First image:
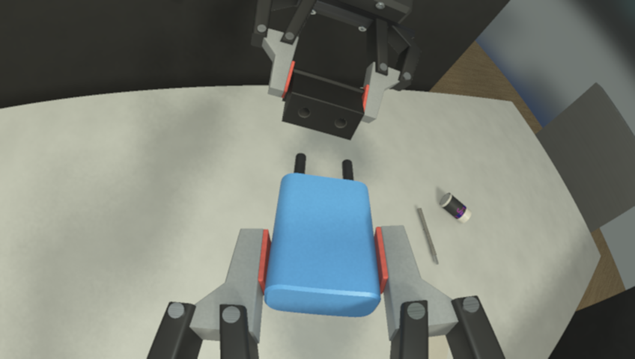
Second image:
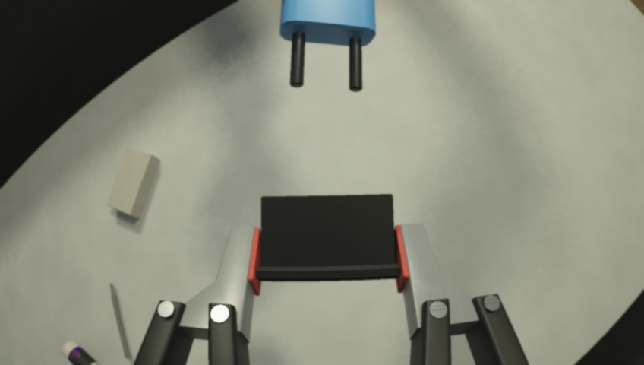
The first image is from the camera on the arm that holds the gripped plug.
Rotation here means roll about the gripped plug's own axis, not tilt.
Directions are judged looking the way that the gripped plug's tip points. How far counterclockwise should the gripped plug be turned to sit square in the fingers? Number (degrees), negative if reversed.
10
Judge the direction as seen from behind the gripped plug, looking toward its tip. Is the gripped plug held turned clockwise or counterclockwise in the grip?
clockwise
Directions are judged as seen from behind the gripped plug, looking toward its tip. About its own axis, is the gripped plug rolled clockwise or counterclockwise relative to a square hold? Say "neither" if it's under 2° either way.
clockwise
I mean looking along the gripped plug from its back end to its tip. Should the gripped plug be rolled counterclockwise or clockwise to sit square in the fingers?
counterclockwise
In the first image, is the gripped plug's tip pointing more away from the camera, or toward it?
away
